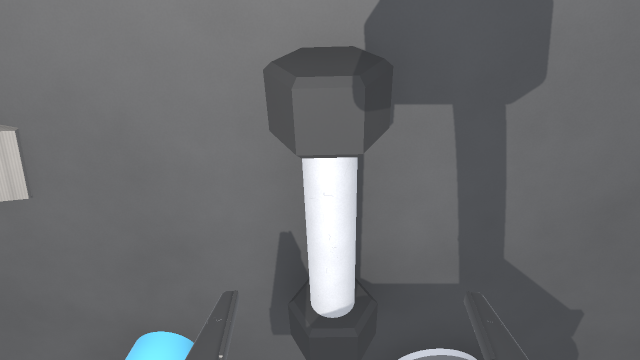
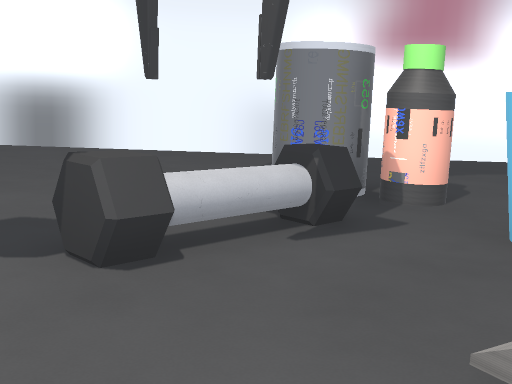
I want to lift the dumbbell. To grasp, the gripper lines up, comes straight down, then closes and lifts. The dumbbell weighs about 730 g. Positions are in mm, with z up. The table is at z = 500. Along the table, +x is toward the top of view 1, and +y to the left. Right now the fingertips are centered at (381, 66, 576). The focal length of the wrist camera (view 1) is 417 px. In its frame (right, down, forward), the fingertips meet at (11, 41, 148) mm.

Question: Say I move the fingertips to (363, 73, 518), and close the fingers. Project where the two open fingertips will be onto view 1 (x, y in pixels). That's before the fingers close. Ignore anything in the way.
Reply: (249, 230) and (410, 230)

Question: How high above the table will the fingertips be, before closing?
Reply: 18 mm

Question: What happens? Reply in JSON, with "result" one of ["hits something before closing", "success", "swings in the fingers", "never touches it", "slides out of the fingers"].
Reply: {"result": "success"}
